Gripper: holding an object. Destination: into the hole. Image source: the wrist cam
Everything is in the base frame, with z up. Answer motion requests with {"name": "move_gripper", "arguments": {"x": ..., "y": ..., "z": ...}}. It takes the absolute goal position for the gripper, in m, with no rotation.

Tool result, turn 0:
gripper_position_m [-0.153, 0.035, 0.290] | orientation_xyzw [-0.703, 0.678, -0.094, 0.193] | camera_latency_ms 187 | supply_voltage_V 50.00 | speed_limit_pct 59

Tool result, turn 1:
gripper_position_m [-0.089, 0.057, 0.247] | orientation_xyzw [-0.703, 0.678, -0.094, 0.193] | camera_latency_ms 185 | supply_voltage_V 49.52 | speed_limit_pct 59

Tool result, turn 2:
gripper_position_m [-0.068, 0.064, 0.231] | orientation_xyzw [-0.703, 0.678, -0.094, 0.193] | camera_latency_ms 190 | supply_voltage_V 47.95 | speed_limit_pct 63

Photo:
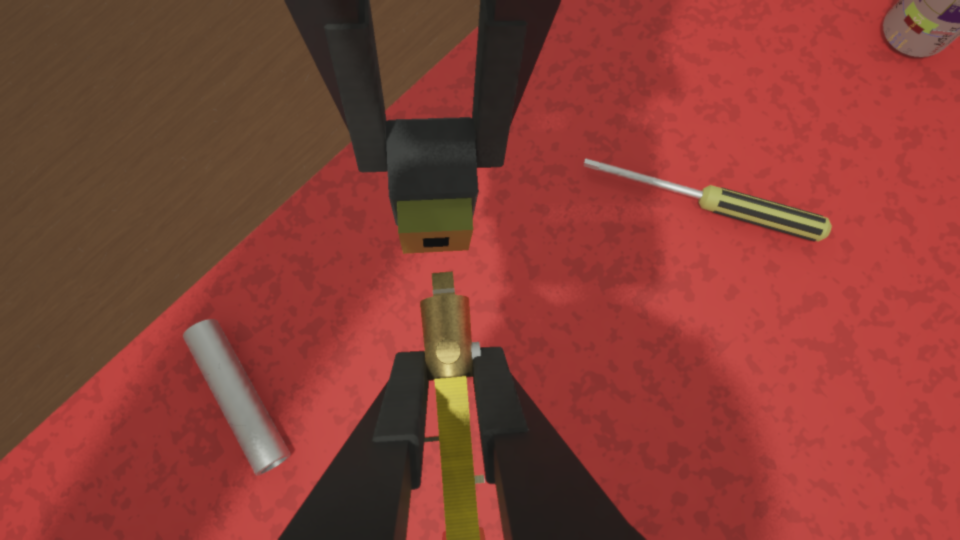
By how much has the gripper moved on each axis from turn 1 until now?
[0.021, 0.007, -0.016]
